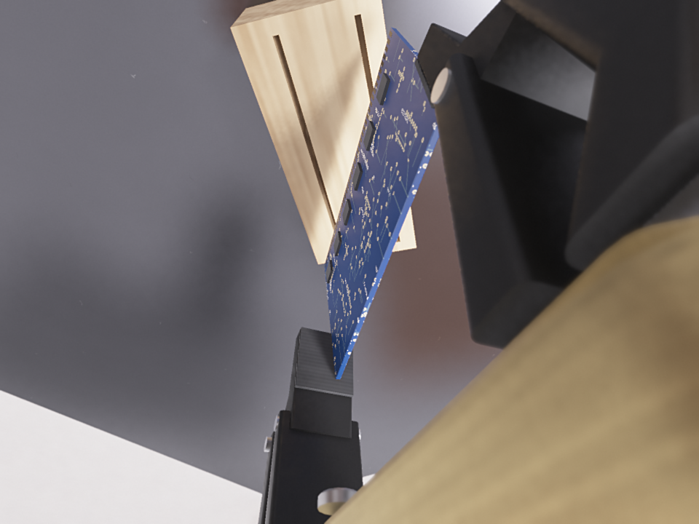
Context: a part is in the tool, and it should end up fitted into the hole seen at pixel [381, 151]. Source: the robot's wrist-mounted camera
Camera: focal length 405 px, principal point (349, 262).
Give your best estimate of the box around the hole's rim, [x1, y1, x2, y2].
[355, 20, 399, 239]
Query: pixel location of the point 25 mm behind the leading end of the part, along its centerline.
(362, 208)
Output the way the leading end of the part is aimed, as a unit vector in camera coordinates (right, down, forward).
[-0.11, -0.65, 0.75]
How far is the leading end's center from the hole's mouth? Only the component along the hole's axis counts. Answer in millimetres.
12.5 mm
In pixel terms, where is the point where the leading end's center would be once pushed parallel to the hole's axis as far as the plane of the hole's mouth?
(352, 152)
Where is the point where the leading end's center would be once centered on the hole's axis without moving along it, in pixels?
(384, 168)
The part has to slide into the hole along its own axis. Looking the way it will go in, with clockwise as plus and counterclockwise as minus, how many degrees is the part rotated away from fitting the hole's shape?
+27°
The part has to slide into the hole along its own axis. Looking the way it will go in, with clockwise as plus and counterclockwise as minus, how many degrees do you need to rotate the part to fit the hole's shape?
-27°
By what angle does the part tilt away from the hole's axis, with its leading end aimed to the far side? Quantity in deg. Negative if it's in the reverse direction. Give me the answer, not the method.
1
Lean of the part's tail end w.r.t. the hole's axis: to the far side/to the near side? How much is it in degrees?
1° to the near side
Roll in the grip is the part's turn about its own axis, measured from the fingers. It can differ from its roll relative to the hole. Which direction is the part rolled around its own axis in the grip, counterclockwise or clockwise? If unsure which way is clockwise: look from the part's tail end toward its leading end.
counterclockwise
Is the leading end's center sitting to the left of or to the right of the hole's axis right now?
left
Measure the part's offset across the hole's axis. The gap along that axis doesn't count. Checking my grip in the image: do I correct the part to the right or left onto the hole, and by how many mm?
Right, 11.1 mm
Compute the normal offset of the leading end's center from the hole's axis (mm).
11.1
